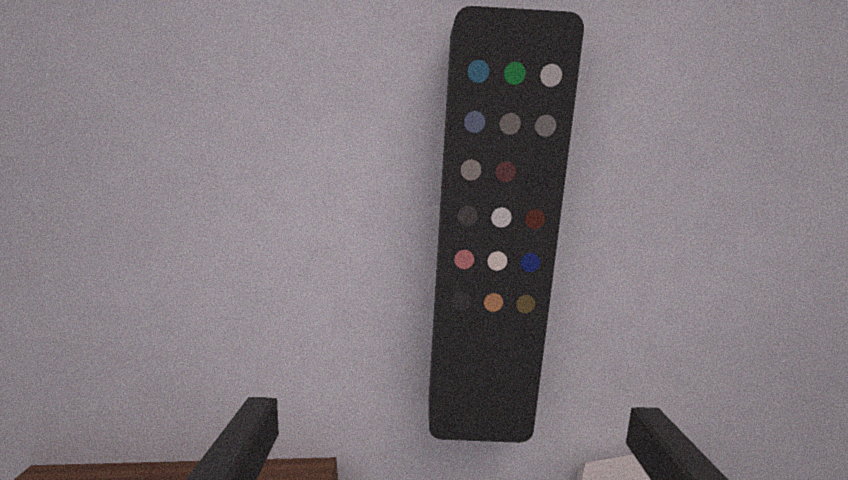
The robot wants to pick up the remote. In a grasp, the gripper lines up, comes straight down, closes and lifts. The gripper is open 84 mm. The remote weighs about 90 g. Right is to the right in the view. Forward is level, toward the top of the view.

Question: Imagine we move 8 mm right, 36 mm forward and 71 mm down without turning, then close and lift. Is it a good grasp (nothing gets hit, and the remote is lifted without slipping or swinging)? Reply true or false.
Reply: true
